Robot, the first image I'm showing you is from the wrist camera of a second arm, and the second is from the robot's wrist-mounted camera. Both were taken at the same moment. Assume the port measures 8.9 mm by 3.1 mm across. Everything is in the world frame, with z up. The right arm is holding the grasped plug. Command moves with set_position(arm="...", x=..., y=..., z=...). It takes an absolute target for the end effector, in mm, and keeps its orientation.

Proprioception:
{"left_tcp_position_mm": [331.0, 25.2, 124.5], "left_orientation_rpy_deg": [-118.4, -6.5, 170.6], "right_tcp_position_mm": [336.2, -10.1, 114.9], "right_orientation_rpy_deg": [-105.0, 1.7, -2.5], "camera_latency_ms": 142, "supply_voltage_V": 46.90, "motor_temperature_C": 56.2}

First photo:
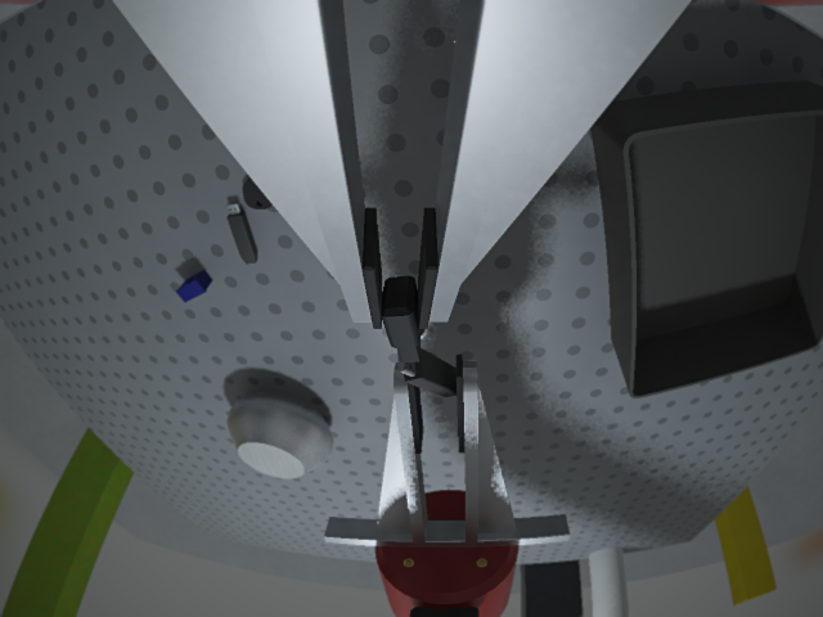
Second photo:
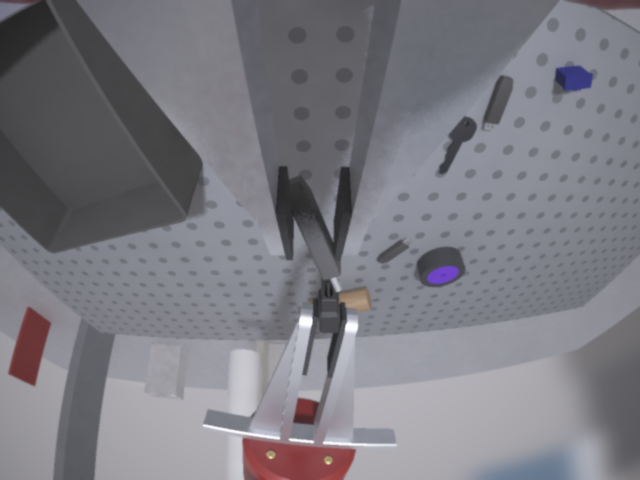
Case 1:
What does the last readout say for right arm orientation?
[-105.0, 1.7, -2.5]
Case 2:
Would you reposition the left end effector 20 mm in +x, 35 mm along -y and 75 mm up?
set_position(arm="left", x=351.0, y=-9.8, z=199.5)
